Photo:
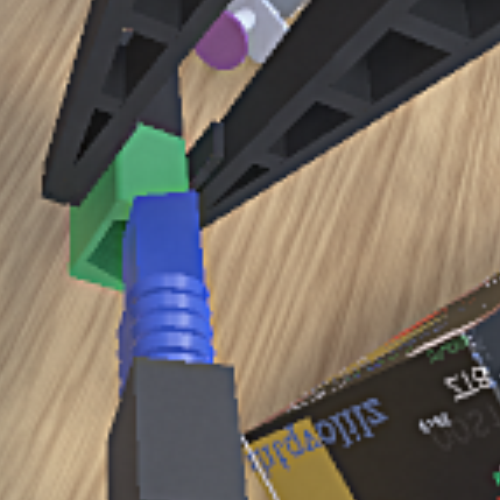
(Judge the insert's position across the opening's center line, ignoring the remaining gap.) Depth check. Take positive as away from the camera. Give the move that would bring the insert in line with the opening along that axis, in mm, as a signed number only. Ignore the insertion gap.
+14.5

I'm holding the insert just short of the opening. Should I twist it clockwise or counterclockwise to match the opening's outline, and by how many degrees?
Clockwise, 15 degrees.

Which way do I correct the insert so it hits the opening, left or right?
left
